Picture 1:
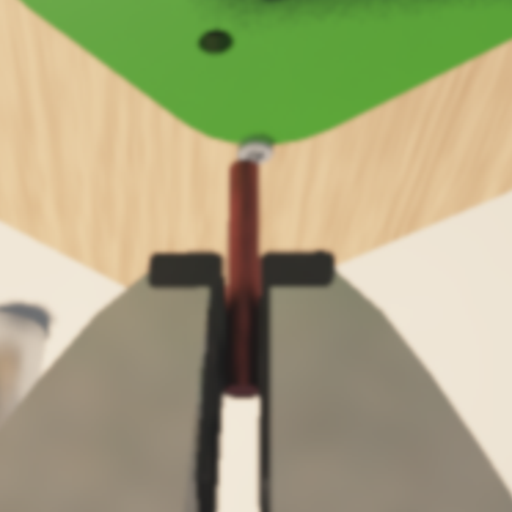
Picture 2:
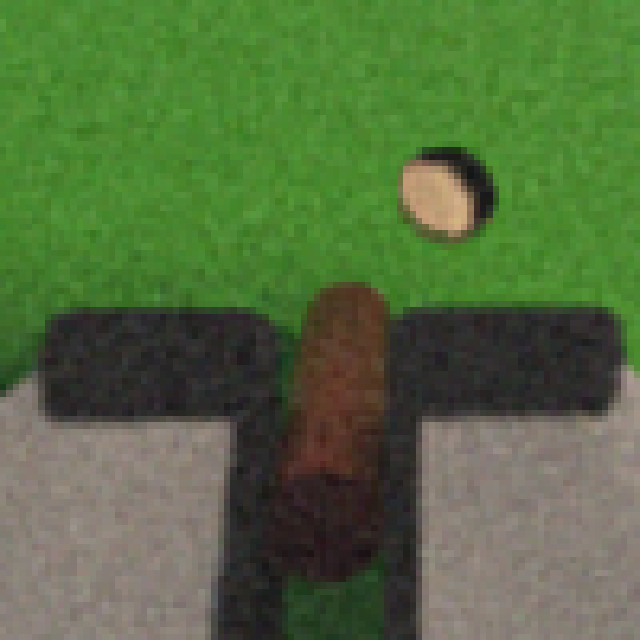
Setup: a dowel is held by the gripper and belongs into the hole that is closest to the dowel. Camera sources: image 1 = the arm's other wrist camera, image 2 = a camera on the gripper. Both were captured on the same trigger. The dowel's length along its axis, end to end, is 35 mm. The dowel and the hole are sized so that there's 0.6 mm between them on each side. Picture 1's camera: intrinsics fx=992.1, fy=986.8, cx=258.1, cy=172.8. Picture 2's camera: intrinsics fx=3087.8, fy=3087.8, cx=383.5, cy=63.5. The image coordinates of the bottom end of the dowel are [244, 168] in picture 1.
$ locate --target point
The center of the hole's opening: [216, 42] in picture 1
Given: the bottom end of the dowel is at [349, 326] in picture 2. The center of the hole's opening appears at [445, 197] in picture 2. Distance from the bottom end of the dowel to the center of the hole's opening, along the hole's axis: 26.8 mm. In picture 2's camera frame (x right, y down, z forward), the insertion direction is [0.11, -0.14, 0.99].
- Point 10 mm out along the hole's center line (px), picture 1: [220, 89]
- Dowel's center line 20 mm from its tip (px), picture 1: [243, 289]
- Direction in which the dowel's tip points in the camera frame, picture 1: [0.00, -0.81, 0.59]
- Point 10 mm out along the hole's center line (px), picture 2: [429, 229]
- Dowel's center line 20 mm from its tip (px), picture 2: [337, 429]
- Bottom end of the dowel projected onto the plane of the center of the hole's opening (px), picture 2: [403, 224]
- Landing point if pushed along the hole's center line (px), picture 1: [230, 34]
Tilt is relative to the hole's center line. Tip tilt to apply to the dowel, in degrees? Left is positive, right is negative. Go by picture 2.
-5°
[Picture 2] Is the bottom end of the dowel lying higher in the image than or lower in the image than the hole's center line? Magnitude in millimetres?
1.7 mm lower
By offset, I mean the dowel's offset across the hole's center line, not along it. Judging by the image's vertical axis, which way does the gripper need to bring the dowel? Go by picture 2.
Up
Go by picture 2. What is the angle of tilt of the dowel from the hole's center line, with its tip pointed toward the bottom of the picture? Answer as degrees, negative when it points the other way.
0
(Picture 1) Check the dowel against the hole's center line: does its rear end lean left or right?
Left
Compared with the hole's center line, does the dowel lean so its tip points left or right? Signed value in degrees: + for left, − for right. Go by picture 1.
-5
